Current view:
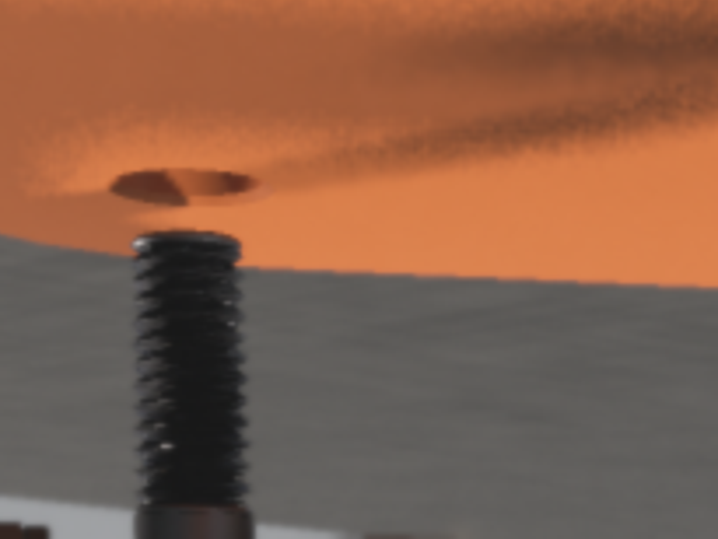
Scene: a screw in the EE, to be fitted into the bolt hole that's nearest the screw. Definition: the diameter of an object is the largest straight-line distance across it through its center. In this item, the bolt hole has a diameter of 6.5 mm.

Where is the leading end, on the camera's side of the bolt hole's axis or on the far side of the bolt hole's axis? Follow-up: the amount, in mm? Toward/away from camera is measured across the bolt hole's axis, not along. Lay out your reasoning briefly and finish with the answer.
Leading end at (186,240), bolt hole at (189,188)
Gap along the axis ≈ 1.9 mm
Pushed straight in, it lands at (186,194)
Its miss has a component of 5.6 px away from the camera
Scale that way ≈ 5.18 px/mm
Offset = 5.6 / 5.18 = 1.1 mm
Final answer: far side, 1.1 mm
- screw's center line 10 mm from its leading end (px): (193,504)
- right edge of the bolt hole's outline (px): (265,191)
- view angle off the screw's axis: 79 deg
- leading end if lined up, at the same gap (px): (190,235)
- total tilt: 1 deg
